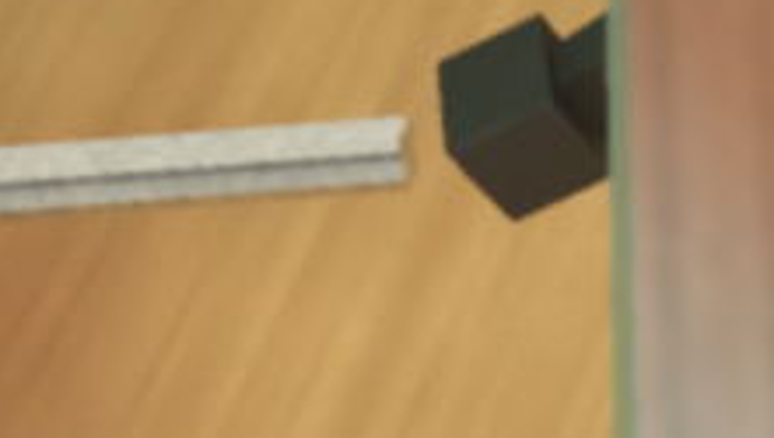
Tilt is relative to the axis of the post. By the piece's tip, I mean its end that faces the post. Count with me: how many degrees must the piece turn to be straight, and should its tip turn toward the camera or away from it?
8 degrees, toward the camera.
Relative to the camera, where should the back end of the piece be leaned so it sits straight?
Away from the camera
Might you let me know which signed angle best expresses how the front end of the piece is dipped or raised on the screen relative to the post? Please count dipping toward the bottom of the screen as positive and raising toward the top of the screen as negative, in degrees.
+20°
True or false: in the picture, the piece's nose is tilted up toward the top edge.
False
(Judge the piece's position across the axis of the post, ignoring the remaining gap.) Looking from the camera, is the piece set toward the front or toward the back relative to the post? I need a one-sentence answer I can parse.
It is set toward the front.
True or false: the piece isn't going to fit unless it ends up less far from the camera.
False
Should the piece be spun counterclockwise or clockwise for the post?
Counterclockwise
